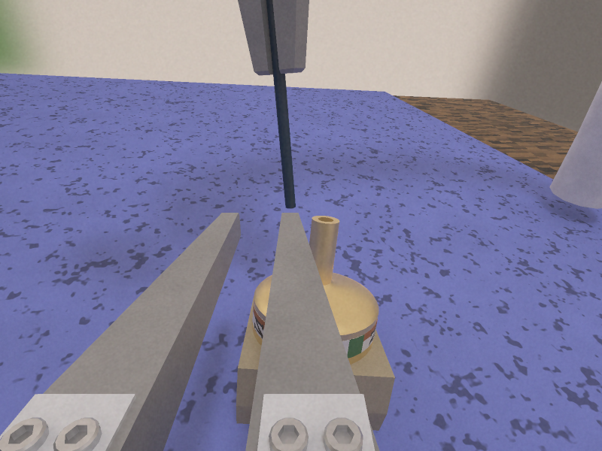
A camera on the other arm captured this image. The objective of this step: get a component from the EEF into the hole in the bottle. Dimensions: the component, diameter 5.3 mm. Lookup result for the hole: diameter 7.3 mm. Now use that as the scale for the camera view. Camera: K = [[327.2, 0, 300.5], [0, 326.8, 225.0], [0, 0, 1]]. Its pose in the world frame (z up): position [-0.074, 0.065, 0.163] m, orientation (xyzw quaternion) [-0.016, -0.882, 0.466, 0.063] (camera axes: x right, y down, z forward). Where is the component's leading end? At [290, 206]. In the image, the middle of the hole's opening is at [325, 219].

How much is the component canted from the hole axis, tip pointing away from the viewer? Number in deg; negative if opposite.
7
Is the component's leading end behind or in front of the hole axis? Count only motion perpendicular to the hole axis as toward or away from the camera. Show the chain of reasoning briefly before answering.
Tip at [290, 206], hole at [325, 219]
Gap along the axis ≈ 0.6 mm
Pushed straight in, it lands at [290, 207]
Its miss has a component of 7.9 px away from the viewer
Scale that way ≈ 0.54 px/mm
Offset = 7.9 / 0.54 = 14.6 mm
So: Behind
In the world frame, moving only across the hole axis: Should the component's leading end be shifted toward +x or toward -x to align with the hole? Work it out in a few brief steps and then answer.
Move to the right ≈ 17.7 mm, along [-0.99, 0.16, 0.02]
Move away from the viewer ≈ -14.7 mm, along [-0.16, -0.95, -0.28]
x: 17.7 × -0.99 + -14.7 × -0.16 = -15.2 mm
So: -x
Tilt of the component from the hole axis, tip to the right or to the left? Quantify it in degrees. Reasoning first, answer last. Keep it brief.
Tip at [290, 206]
50 mm back along its center line: [281, 102]
If it were straight, that would be at [299, 102]
The difference has a component of 16.9 px to the left
At about 2.19 px/mm, that's 16.9 / 2.19 = 7.7 mm
Its rear end leans asin(7.7 / 50) = 9° that way, so its tip points to the right
So: Right, 9°
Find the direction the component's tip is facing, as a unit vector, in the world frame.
[-0.15, 0.18, -0.97]
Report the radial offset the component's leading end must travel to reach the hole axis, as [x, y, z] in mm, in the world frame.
[-15.2, 16.7, 4.5]
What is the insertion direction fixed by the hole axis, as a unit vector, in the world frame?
[0.03, 0.28, -0.96]
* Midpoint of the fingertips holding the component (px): [280, 73]
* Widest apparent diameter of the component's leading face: 10 px
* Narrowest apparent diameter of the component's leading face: 4 px
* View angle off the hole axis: 74°
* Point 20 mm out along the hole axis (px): [330, 177]
